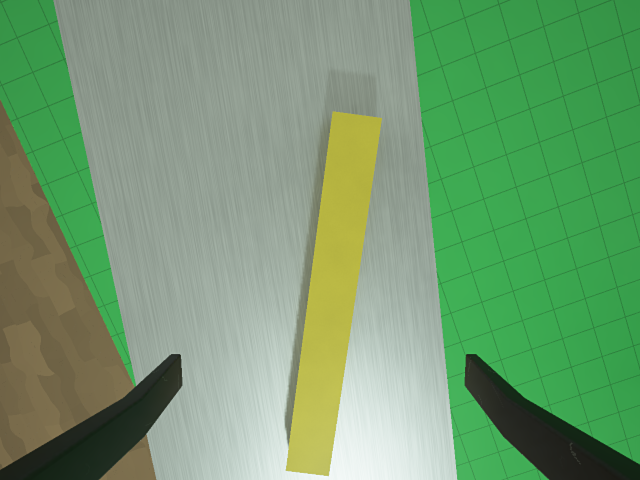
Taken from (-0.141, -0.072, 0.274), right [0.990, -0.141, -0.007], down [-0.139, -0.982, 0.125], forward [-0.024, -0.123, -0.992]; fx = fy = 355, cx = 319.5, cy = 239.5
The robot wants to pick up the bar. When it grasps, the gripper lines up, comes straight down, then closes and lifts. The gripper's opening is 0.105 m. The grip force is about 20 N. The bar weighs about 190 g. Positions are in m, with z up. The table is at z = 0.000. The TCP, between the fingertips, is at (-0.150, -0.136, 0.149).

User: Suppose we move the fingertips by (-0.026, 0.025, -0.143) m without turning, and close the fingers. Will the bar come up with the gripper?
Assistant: No.
